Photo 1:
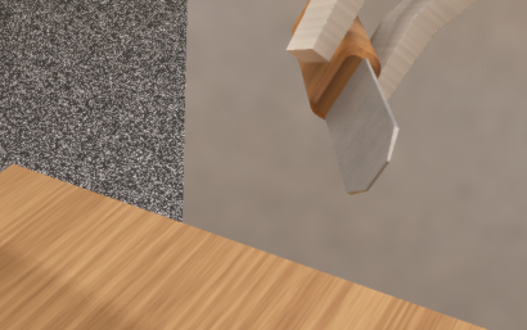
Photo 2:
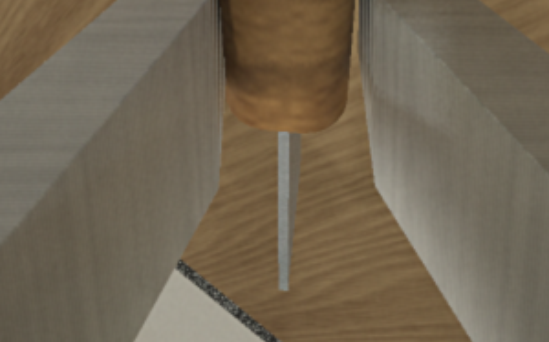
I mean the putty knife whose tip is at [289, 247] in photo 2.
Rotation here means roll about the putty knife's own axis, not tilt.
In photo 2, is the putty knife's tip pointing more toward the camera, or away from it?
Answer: away

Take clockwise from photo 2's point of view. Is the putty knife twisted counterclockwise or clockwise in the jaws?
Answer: clockwise

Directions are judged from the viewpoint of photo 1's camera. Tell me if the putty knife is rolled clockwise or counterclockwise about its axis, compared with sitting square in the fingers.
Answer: counterclockwise

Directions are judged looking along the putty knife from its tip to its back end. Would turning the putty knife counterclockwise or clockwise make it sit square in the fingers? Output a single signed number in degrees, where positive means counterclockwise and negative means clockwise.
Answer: -7
